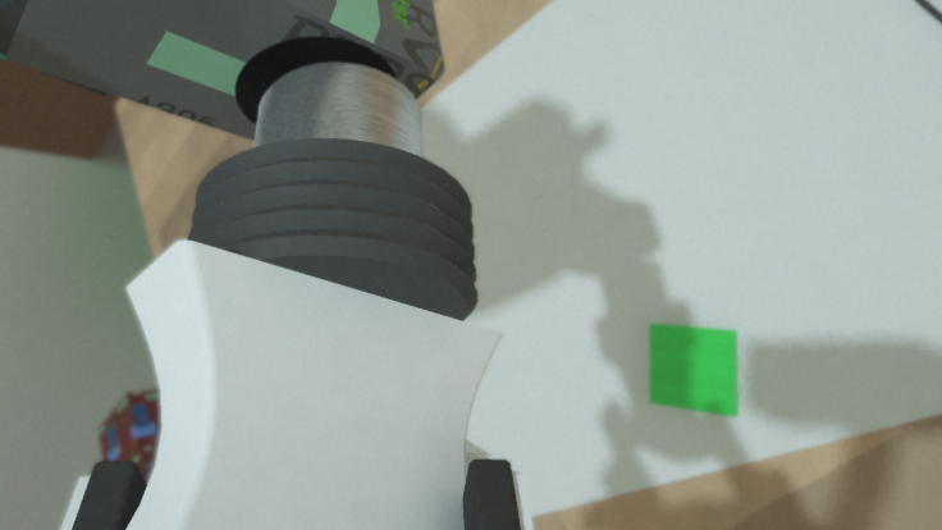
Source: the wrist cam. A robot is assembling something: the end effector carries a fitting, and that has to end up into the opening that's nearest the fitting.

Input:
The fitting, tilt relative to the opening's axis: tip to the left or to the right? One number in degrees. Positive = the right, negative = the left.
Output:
6

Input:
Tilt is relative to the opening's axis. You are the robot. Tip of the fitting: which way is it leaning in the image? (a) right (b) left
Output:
a

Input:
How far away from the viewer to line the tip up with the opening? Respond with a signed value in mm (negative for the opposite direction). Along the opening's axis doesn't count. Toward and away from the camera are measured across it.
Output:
0.5
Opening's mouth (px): (317, 94)
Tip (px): (341, 115)
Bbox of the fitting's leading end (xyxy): [264, 62, 418, 158]
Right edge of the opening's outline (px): (397, 91)
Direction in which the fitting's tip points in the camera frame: [0.00, -0.87, 0.50]
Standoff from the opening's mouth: 5.6 mm
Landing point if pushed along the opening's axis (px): (339, 92)
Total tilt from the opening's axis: 6 degrees
